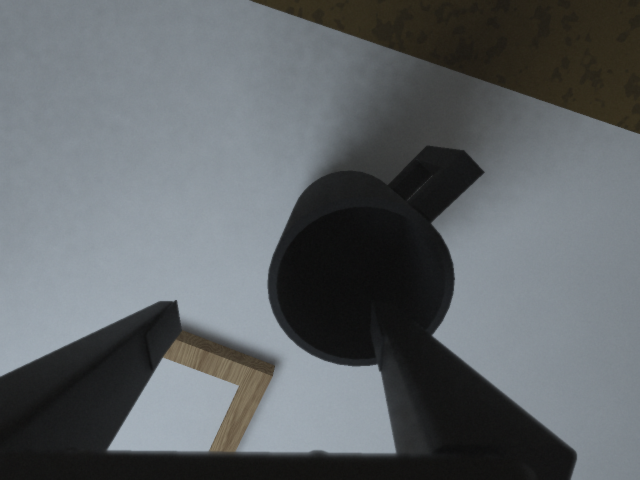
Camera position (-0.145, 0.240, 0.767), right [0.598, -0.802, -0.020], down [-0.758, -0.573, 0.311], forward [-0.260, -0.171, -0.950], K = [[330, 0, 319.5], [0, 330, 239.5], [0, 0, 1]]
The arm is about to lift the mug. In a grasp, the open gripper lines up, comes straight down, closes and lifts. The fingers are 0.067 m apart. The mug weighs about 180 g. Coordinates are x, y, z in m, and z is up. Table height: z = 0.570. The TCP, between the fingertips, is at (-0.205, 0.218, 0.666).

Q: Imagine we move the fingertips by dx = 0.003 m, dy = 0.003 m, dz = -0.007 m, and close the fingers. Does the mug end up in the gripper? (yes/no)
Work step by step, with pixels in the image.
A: Open fingertips: (185, 295) and (368, 295)
Their height above the table: 0.090 m
Way in: clear.
Between the pads: nothing. They close 0.007 m short of it.
Answer: no
